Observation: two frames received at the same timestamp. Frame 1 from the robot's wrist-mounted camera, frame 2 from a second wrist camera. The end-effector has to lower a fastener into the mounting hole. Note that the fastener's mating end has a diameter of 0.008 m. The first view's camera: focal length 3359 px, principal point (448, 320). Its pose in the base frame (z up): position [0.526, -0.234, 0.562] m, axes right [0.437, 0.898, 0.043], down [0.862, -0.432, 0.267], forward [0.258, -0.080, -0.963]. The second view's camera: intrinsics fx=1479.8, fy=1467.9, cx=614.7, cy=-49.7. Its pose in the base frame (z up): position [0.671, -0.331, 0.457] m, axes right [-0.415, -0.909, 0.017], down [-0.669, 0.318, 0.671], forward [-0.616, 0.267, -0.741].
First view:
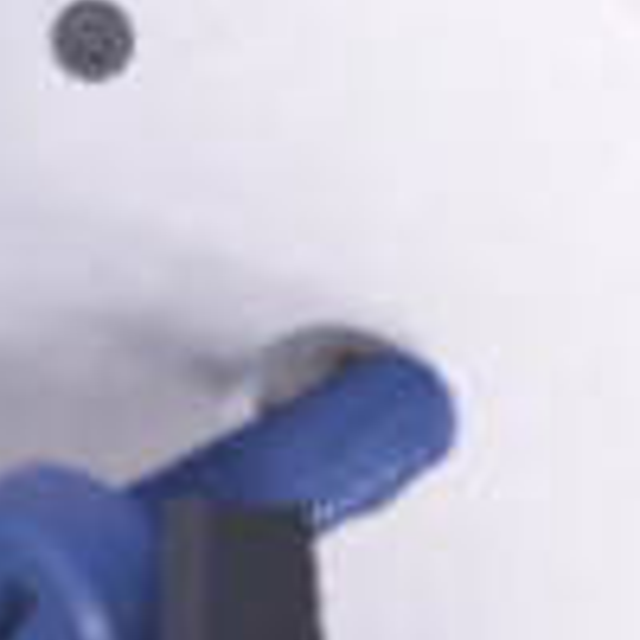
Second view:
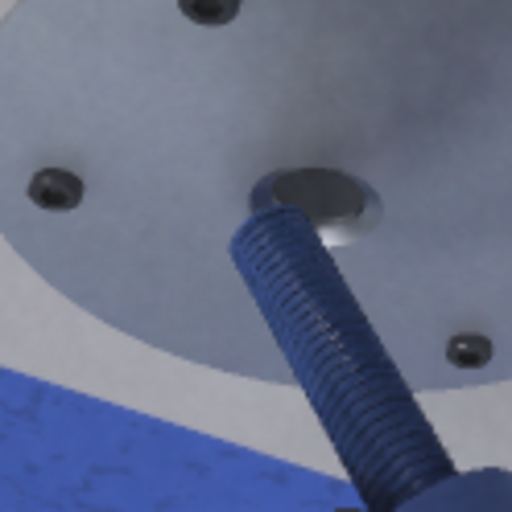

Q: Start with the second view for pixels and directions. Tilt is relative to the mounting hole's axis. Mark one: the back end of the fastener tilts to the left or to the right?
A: right

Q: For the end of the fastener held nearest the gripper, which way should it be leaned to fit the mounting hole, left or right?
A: left

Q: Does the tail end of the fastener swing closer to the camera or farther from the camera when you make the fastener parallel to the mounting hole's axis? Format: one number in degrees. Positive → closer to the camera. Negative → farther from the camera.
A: -9

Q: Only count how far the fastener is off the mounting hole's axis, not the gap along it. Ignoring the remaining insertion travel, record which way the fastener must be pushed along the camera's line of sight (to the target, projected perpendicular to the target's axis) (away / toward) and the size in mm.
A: Toward, 2.4 mm

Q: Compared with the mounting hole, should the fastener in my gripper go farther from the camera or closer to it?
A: It should go closer to the camera.

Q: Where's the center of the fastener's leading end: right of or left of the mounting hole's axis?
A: Left

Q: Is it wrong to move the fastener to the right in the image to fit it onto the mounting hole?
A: No
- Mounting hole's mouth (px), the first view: (330, 425)
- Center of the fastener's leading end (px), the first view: (404, 411)
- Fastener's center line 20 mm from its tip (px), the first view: (225, 513)
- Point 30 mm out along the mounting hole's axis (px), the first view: (335, 598)
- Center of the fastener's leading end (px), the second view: (268, 233)
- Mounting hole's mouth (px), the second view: (316, 206)
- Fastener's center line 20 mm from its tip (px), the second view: (357, 391)
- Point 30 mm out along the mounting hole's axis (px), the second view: (266, 506)
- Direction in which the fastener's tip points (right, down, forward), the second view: [-0.53, -0.56, 0.64]
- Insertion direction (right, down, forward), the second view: [-0.02, -0.67, 0.74]
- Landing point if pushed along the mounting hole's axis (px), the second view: (271, 216)
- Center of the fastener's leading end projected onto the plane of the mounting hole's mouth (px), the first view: (403, 401)

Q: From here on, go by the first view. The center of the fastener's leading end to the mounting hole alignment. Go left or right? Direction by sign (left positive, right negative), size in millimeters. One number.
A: 4.5
